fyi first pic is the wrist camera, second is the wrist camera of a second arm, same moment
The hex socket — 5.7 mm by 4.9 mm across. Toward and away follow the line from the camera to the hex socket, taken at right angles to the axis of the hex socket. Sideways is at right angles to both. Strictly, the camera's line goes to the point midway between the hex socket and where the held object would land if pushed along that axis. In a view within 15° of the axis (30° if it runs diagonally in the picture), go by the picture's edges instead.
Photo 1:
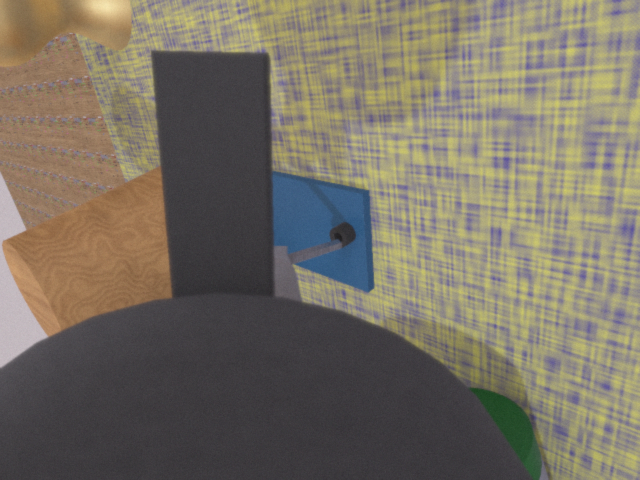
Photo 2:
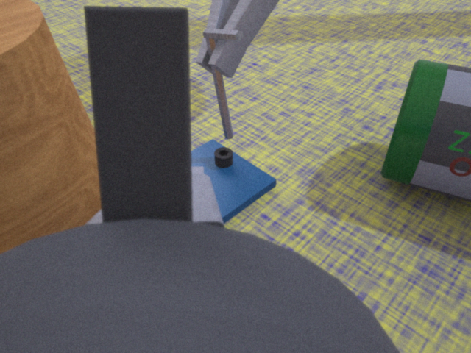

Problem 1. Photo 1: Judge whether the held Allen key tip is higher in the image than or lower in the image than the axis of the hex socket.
Lower
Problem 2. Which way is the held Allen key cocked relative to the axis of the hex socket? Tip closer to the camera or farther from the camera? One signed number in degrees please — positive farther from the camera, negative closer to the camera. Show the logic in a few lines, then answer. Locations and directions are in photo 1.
If it were straight, the held Allen key would be seen about 49° from end-on
It's seen about 42° from end-on
Its tail end leans 49 - 42 = 7° closer to the camera, so its tip points farther from the camera
=> 7
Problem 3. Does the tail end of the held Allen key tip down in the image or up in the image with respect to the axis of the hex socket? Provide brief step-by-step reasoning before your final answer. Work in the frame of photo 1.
Tip at (338, 244)
20 mm back along its center line: (307, 253)
If it were straight, that would be at (307, 263)
The difference has a component of 8.0 px up in the image
At about 2.37 px/mm, that's 8.0 / 2.37 = 3.4 mm
Its tail end leans asin(3.4 / 20) = 10° that way, so its tip points down in the image
=> Up
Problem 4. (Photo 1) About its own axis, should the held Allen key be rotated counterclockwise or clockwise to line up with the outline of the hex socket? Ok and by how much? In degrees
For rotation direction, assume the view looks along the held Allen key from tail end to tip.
Can't tell exactly from this view: somewhere between 33° clockwise and 1° counterclockwise. I'd look again from closer, or from another side.
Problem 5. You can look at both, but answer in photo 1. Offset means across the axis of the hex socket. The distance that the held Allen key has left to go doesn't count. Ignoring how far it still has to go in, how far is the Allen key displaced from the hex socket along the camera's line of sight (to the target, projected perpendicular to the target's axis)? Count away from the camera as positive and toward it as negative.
-5.5 mm
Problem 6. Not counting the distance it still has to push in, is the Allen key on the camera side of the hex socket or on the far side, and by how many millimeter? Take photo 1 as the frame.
On the camera side, 5.5 mm.
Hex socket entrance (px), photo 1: (337, 237)
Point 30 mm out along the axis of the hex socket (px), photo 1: (293, 265)
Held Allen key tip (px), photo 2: (229, 137)
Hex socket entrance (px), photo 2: (223, 152)
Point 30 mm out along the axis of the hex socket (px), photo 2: (221, 107)
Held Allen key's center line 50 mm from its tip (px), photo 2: (212, 49)
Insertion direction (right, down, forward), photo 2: [0.02, 0.75, 0.66]
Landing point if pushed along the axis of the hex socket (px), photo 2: (229, 147)
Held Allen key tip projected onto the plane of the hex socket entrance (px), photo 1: (347, 238)
